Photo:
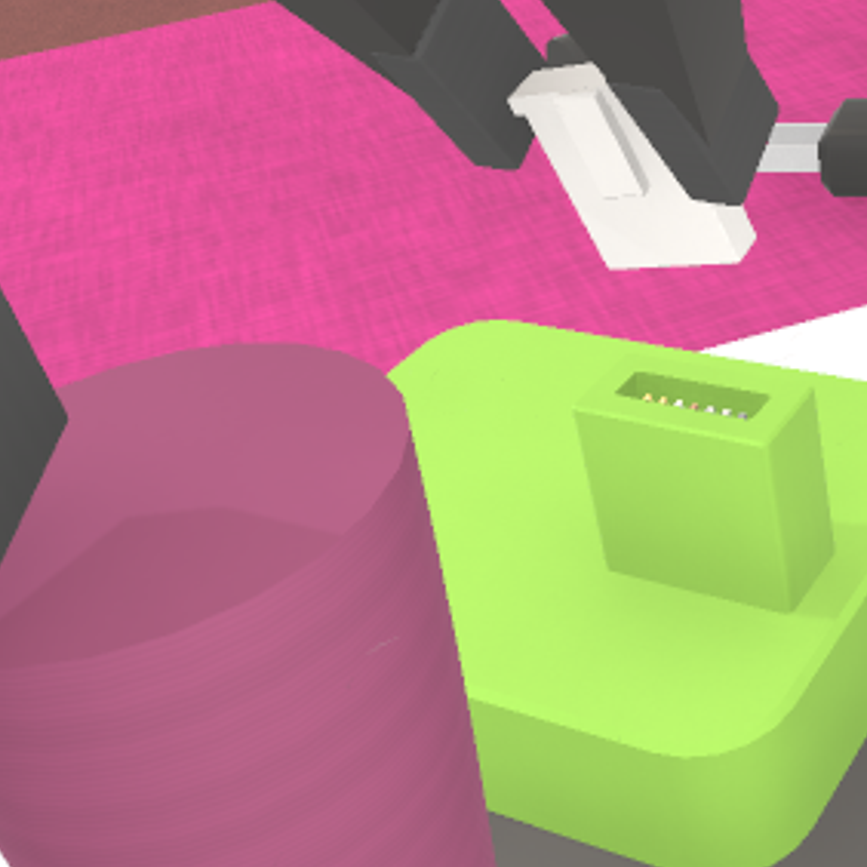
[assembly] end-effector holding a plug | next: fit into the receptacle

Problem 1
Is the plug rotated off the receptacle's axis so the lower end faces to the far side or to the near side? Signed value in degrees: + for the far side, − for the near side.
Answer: 2.1

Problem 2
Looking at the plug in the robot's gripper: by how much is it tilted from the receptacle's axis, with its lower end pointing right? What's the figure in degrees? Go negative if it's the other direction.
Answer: 15.3

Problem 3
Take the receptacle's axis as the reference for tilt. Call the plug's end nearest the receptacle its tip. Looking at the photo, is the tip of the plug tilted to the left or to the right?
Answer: To the right.
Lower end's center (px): (682, 254)
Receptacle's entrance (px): (692, 394)
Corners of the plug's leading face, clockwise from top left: (628, 245), (759, 237), (740, 264), (608, 271)
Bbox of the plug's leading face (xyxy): [608, 237, 759, 271]
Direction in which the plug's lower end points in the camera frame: [0.35, 0.78, 0.52]
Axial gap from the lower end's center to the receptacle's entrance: 17.7 mm
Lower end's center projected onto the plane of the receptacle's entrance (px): (706, 397)
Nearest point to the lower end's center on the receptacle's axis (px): (667, 252)
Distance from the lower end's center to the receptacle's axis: 1.8 mm
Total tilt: 15.5 degrees
